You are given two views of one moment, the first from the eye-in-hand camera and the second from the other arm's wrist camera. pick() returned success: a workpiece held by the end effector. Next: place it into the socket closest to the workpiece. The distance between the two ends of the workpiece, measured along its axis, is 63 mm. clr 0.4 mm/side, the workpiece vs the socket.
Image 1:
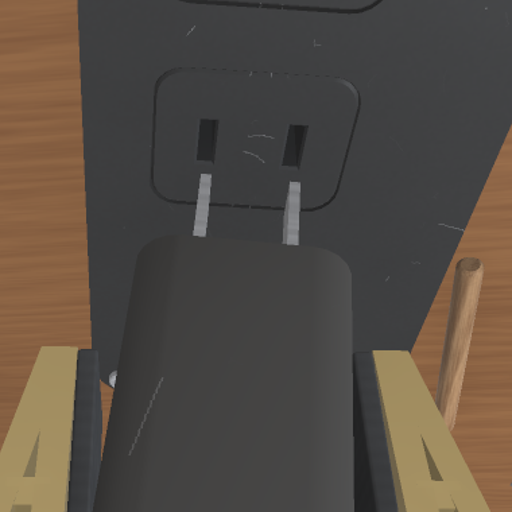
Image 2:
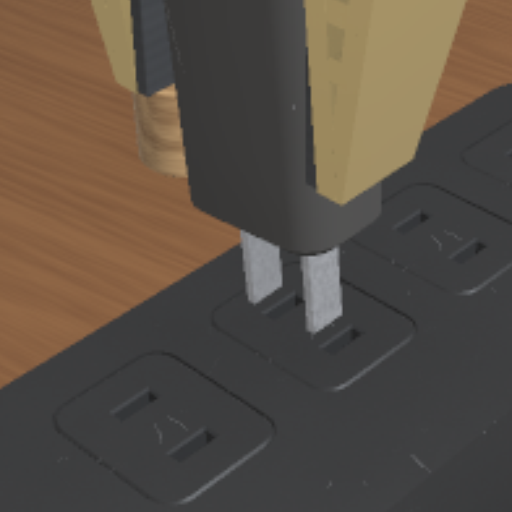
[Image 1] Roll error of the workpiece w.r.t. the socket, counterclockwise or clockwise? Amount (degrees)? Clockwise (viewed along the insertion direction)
counterclockwise, 1 degree
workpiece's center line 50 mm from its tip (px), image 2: (267,12)
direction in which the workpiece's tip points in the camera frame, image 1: [0.11, -0.84, 0.53]

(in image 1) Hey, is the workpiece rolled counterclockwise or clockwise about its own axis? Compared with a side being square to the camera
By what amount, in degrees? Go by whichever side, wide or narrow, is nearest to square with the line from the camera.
clockwise, 2 degrees
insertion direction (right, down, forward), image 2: [0.00, 0.78, 0.63]
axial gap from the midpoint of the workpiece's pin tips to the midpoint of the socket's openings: 5.4 mm
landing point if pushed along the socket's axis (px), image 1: (248,169)
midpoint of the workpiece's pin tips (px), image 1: (248,193)
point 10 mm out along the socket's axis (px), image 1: (250,191)
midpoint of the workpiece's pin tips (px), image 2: (294,309)

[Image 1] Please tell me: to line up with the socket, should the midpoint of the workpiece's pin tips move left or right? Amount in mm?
right, 0.3 mm
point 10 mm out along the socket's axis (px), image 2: (311,272)
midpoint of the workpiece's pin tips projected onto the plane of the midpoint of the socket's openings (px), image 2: (295,335)
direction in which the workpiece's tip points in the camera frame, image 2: [0.05, 0.81, 0.59]
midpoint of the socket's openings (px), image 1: (249,145)

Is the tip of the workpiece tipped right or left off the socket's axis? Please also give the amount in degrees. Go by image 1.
right, 4 degrees

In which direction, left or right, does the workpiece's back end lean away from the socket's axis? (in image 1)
left

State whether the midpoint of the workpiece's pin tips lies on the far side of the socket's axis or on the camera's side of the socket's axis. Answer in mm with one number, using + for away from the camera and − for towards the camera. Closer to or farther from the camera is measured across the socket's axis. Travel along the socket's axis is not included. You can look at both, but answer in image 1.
4.2

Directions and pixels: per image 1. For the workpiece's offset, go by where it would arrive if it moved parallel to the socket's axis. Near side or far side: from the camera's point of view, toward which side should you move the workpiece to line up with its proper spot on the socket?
Near side
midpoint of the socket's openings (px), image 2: (312,322)

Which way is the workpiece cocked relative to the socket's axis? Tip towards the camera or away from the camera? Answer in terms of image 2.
towards
